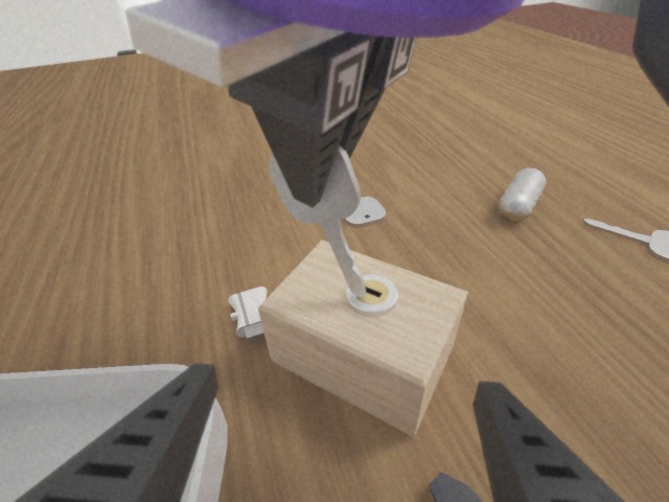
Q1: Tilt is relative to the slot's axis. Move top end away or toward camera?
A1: toward
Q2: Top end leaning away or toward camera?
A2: away
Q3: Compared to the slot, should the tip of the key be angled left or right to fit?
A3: Left.
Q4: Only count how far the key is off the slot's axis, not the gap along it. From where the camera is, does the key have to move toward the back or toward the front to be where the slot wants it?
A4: back
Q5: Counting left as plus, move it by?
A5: -3.6 mm
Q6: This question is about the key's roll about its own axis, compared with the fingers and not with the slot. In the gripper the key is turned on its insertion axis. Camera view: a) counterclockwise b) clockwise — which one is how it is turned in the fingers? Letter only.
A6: a
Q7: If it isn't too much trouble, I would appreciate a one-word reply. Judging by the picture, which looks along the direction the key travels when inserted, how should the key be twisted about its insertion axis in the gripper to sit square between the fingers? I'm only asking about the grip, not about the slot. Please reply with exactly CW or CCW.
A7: CW
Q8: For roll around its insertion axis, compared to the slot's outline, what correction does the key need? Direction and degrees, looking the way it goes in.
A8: Clockwise 11°
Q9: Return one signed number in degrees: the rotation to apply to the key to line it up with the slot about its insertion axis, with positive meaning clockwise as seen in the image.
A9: 11
